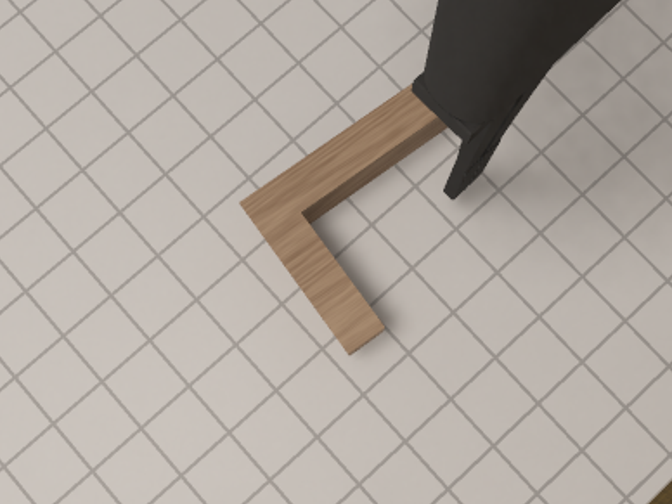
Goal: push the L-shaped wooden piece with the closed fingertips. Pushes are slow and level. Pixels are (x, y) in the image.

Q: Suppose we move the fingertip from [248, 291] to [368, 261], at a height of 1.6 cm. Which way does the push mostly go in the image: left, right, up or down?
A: right

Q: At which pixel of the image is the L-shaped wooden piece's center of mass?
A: [344, 204]

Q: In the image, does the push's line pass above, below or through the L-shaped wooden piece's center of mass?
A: Below it

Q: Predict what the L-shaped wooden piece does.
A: It slides, and turns counterclockwise by about 25° (seen from above).
